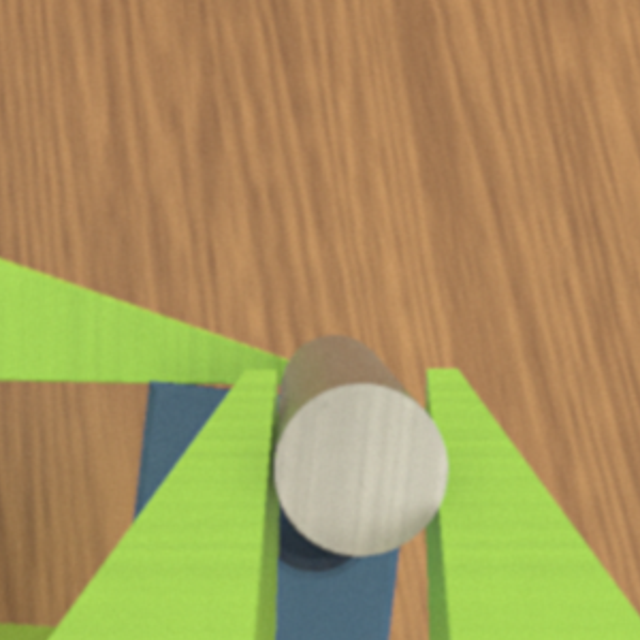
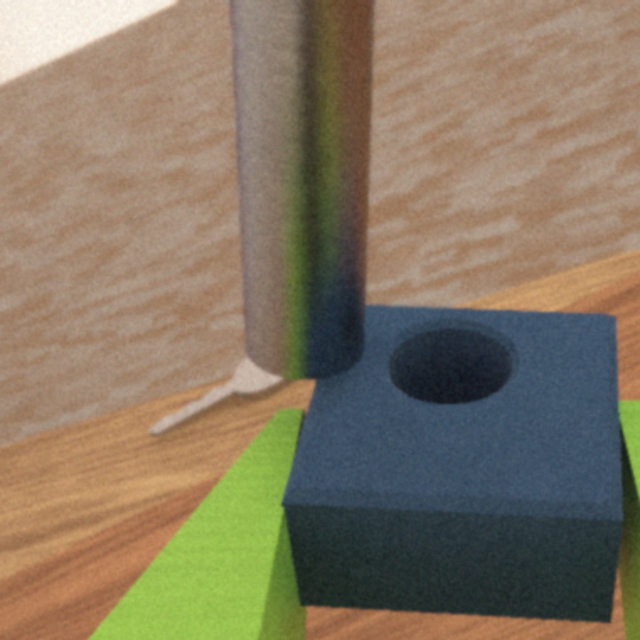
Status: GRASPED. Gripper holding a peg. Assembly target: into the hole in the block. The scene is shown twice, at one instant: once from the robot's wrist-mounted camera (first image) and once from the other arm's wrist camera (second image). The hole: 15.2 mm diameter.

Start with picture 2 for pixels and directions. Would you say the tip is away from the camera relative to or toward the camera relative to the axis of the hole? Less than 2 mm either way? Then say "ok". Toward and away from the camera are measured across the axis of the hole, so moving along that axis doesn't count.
away

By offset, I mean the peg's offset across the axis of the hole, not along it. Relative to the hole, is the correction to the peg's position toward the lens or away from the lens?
Toward the lens

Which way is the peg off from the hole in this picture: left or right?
left

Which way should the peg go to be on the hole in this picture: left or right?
right

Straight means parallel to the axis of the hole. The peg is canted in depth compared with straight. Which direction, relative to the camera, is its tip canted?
Toward the camera

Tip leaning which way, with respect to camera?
Toward the camera.
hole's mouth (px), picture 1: (314, 517)
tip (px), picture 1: (334, 388)
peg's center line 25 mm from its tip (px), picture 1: (340, 406)
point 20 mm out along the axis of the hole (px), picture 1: (310, 532)
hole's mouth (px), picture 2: (450, 359)
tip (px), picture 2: (305, 345)
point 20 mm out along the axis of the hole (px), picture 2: (447, 215)
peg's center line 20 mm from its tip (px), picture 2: (304, 196)
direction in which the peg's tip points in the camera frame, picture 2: [-0.08, 0.78, 0.62]
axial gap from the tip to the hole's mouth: 1 mm
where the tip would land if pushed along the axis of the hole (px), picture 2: (305, 350)
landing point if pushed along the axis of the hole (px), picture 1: (334, 388)

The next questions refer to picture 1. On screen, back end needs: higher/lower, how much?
Higher, 5°

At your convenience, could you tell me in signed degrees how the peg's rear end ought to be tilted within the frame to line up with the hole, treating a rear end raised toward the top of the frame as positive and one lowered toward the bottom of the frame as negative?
+5°
